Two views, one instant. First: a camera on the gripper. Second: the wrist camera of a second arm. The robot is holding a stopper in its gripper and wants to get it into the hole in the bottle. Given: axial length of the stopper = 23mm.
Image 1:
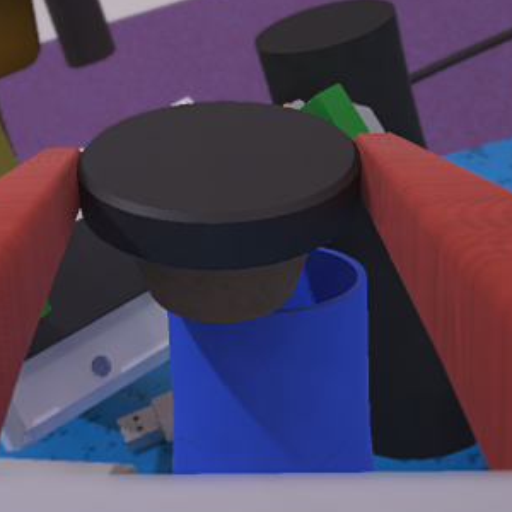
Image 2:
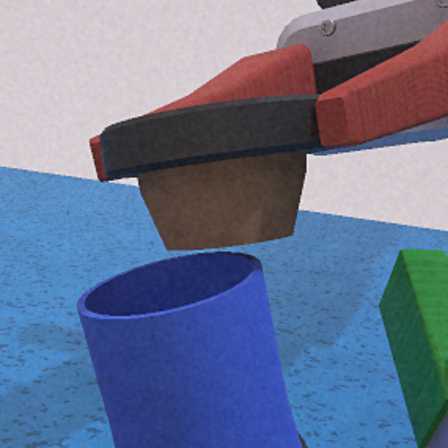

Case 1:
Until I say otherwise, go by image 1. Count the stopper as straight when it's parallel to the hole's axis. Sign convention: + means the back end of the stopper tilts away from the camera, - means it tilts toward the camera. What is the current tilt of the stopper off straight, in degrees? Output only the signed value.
-11

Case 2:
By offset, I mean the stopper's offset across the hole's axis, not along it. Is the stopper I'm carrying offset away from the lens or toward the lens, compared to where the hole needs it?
It's offset toward the lens.

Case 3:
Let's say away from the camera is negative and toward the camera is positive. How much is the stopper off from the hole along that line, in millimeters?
+12 mm

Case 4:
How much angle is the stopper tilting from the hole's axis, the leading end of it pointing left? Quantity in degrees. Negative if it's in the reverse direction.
1

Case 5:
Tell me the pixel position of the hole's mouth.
(264, 274)

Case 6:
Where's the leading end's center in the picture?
(221, 280)

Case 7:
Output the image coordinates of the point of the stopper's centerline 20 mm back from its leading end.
(217, 168)

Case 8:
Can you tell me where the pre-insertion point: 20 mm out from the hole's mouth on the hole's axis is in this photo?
(259, 161)

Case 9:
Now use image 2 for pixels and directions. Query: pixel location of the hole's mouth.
(167, 282)

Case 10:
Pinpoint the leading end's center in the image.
(229, 241)

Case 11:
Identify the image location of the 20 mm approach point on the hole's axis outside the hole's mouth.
(142, 175)

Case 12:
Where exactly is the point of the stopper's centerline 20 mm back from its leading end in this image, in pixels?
(216, 133)

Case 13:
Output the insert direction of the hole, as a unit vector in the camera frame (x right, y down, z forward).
[0.23, 0.93, 0.29]

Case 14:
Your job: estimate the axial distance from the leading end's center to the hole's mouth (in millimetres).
3 mm

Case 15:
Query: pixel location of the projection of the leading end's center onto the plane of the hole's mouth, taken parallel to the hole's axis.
(232, 259)

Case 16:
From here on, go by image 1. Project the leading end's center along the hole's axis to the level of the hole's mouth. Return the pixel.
(222, 301)

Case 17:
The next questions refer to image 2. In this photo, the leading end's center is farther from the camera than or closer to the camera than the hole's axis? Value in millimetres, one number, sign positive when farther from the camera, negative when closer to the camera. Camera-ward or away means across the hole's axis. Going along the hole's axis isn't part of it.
6
